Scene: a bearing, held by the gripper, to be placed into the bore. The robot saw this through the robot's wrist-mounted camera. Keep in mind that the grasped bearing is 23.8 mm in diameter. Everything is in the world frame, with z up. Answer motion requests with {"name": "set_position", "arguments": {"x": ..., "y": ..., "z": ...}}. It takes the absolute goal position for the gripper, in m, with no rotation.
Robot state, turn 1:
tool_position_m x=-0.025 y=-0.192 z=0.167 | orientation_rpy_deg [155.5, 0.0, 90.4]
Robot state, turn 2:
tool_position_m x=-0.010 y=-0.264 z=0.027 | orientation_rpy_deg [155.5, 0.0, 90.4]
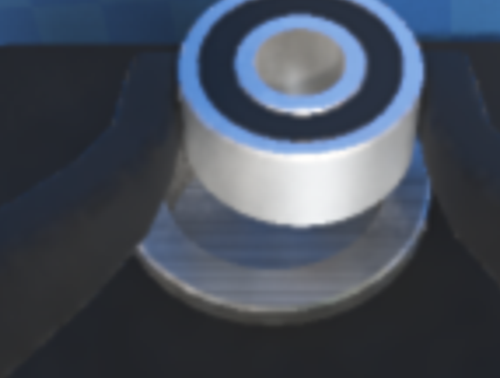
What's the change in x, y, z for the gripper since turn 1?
x=0.015 y=-0.072 z=-0.140
